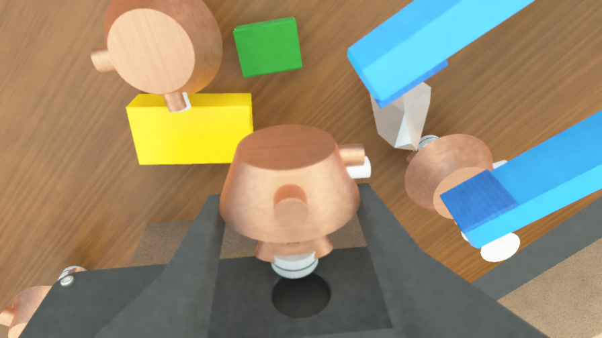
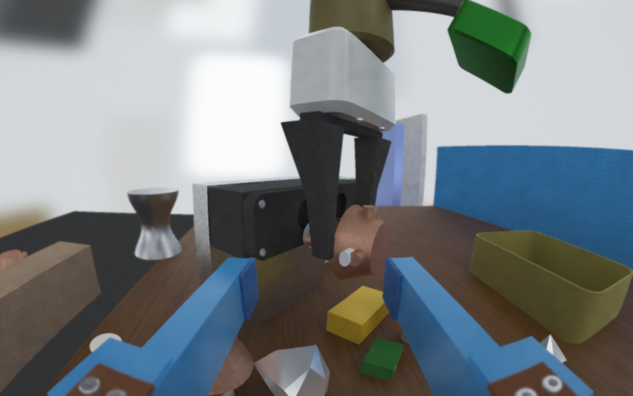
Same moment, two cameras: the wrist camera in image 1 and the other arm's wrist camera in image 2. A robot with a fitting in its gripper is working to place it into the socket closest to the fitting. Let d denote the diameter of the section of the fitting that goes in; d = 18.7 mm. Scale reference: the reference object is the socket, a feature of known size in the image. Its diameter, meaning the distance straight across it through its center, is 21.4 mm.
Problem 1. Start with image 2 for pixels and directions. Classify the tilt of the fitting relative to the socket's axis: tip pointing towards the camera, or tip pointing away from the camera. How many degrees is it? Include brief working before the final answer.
Tip at [310, 234]
50 mm back along its center line: [377, 248]
If it were straight, that would be at [377, 248]
The difference has a component of 0.2 px towards the camera
At about 0.51 px/mm, that's 0.2 / 0.51 = 0.4 mm
Its back end leans asin(0.4 / 50) = 0° that way
Answer: 0°

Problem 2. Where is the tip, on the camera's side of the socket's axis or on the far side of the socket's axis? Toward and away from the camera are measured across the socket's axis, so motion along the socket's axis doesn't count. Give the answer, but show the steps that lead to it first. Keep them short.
Image 2: tip at [310, 234], socket at [307, 214]
Image 1: tip at [294, 260], socket at [300, 291]
Let g be the gap along the axis, d the offset away from image 2's camera, and s the offset downward in image 2
s ≈ 12.8 mm
In image 2 it looks 4.4 mm out along the axis: 0.82 g + 0.57 d - 0.02 s = 4.4
In image 1 it looks -1.6 mm across the axis (right is positive): -0.96 d + 0.29 s = -1.6
Solving: g = 1.8 mm, d = 5.5 mm
Answer: far side
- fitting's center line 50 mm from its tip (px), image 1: [286, 150]
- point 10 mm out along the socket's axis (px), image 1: [299, 272]
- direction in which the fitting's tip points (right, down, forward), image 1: [0.05, 0.86, 0.51]
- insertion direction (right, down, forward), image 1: [0.05, 0.86, 0.51]
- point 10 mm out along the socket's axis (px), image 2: [319, 216]
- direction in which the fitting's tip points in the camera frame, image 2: [-0.82, -0.11, 0.56]
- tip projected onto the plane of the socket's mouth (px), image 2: [308, 233]
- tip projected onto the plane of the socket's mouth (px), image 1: [294, 264]

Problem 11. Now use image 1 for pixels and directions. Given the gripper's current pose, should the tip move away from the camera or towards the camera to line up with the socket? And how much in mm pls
towards, 13.9 mm

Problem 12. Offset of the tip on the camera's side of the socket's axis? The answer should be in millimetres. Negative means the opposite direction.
-13.9
